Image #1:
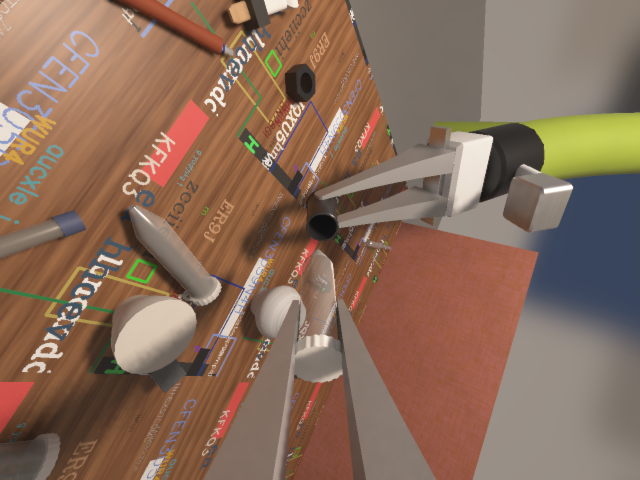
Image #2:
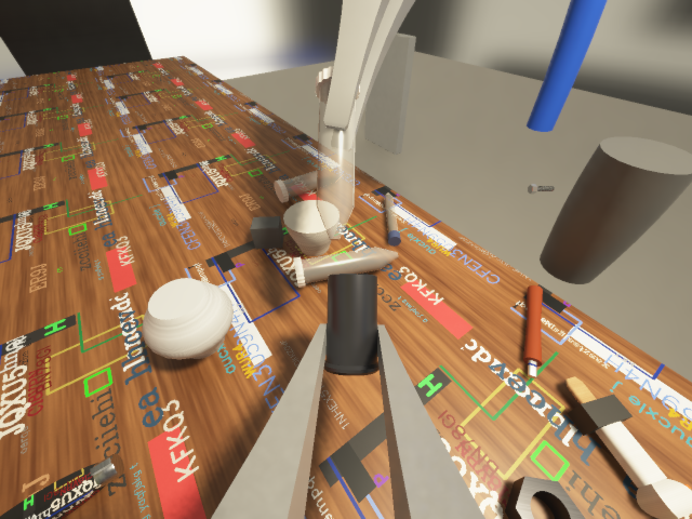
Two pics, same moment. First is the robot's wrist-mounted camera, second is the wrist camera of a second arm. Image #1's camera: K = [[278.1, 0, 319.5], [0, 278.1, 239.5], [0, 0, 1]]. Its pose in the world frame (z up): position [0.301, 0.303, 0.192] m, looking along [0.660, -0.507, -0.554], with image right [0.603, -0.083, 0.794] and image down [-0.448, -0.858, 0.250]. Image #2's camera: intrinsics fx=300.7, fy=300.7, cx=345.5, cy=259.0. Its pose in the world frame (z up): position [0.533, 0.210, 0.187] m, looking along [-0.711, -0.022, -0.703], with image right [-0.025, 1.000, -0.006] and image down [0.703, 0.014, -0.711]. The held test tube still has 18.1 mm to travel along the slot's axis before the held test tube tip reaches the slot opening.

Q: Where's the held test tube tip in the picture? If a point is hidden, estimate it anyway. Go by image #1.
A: (317, 252)
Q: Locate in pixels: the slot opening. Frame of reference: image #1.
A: (322, 227)
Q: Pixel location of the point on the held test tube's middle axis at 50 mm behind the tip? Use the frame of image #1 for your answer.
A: (318, 304)
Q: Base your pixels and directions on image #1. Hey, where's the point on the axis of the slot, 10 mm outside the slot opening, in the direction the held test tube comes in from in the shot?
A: (322, 234)
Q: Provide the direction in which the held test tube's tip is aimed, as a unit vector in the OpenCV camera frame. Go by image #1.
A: [-0.01, -0.51, 0.86]
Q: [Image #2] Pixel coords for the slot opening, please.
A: (352, 275)
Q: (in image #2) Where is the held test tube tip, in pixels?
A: (334, 239)
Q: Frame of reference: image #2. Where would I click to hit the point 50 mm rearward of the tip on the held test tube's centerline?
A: (336, 145)
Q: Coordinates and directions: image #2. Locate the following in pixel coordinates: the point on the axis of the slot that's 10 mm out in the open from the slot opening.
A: (352, 254)
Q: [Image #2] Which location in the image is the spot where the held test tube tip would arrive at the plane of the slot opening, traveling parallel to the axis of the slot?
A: (333, 276)
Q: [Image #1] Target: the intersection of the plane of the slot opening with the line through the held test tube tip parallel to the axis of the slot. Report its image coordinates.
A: (317, 239)
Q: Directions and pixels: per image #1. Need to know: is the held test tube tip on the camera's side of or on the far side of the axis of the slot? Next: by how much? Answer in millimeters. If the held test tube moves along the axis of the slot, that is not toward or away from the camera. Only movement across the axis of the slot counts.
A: far side, 9.5 mm
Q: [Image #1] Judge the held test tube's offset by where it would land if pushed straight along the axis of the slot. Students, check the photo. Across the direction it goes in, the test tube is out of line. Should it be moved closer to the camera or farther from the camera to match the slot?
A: Closer
